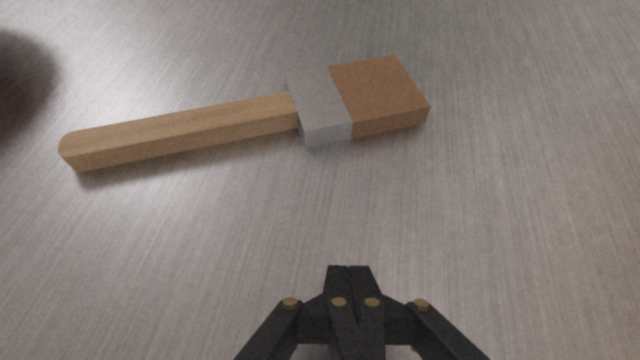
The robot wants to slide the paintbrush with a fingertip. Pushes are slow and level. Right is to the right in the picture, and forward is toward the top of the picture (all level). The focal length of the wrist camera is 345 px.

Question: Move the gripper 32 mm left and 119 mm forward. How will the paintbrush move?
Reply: It slides, and turns counterclockwise by about 20° (seen from above).
